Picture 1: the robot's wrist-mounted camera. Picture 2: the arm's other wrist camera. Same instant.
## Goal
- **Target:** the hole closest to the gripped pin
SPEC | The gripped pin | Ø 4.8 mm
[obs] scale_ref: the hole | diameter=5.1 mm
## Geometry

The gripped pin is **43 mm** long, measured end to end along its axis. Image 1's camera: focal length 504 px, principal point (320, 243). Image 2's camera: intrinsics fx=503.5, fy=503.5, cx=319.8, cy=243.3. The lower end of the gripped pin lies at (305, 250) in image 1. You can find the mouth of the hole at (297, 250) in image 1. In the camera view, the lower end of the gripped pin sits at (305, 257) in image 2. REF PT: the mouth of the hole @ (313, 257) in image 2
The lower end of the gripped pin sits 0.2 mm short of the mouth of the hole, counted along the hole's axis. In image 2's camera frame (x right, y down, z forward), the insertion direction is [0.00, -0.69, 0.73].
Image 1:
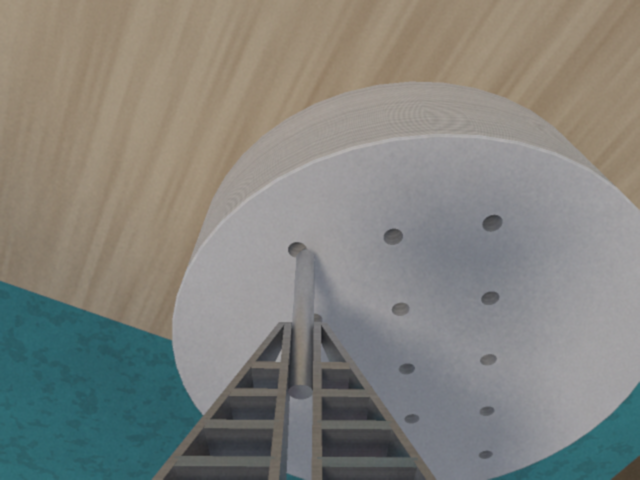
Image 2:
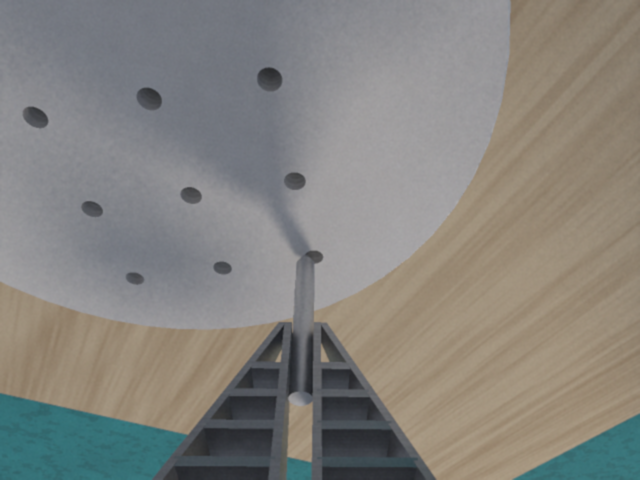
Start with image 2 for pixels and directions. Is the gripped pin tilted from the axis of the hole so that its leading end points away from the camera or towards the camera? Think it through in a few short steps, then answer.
If it were straight, the gripped pin would be seen about 45° from end-on
It's seen about 40° from end-on
Its back end leans 45 - 40 = 5° towards the camera, so its leading end points away from the camera
So: away
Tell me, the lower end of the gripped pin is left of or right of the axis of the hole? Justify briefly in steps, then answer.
Leading end at (305, 257), hole at (313, 257)
Gap along the axis ≈ 0.2 mm
Pushed straight in, it lands at (305, 256)
Its miss has a component of 8.1 px left
Scale that way ≈ 3.78 px/mm
Offset = 8.1 / 3.78 = 2.1 mm
So: left
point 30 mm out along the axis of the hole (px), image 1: (291, 330)
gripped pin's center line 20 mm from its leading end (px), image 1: (303, 306)
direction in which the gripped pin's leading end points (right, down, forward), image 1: [0.00, -0.63, 0.78]
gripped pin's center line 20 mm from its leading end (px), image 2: (303, 312)
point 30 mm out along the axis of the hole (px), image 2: (312, 352)
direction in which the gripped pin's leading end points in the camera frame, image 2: [0.00, -0.63, 0.78]
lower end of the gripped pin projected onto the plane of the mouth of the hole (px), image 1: (305, 250)
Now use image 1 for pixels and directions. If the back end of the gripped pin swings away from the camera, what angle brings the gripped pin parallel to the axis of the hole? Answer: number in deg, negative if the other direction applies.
-5
